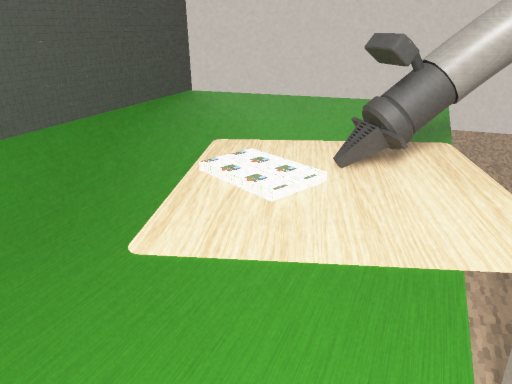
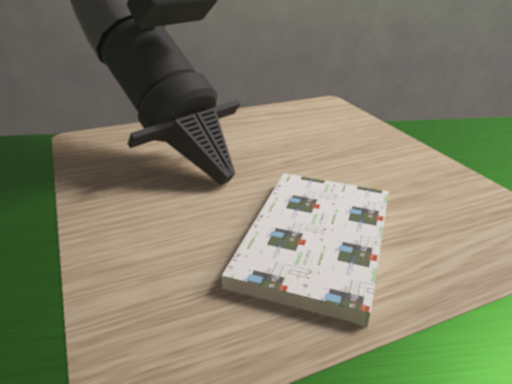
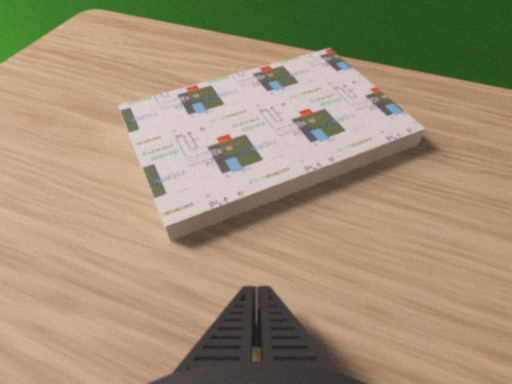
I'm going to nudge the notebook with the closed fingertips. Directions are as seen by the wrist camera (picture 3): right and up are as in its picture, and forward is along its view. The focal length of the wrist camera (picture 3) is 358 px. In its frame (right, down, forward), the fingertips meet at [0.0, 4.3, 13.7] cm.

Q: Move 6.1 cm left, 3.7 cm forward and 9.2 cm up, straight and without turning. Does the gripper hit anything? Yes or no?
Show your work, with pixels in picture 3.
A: Path of the gripper's tip: [256, 303] to [131, 91]
Height above the table: 0.8 cm to 3.8 cm
Nothing is in the way.
Answer: No
